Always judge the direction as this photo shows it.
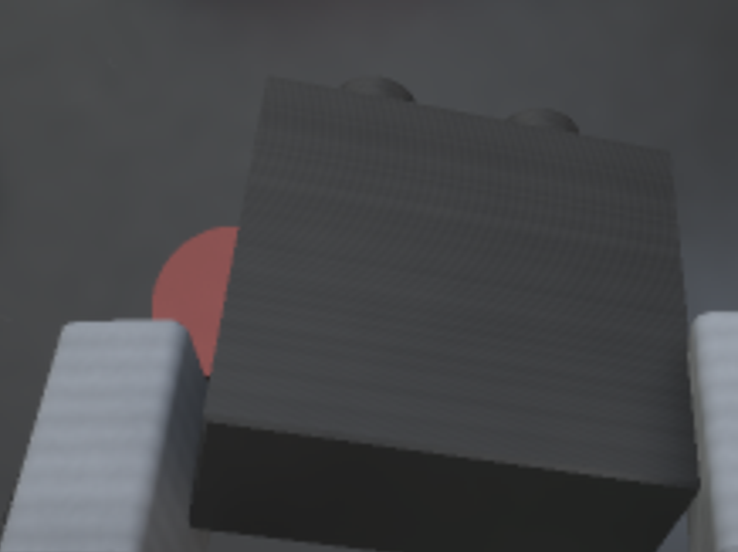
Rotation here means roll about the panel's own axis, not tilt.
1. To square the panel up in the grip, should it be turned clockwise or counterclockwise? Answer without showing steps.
counterclockwise
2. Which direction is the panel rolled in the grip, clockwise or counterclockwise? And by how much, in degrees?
clockwise, 16.1°
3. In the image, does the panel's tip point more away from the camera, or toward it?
away
